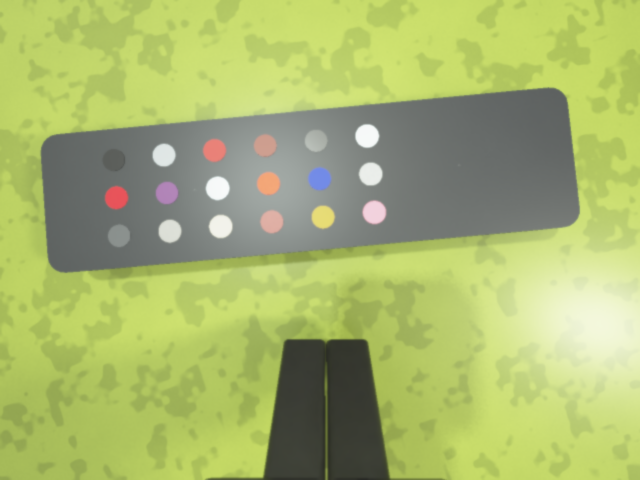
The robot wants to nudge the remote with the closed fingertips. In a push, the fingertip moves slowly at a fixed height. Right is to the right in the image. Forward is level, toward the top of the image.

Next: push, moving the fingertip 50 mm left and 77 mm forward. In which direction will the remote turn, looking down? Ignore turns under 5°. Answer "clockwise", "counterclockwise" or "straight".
clockwise

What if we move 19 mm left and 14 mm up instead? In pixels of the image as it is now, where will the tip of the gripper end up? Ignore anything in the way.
[260, 378]

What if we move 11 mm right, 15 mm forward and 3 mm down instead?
[359, 313]

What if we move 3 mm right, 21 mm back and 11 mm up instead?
[334, 447]

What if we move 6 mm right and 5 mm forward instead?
[344, 346]
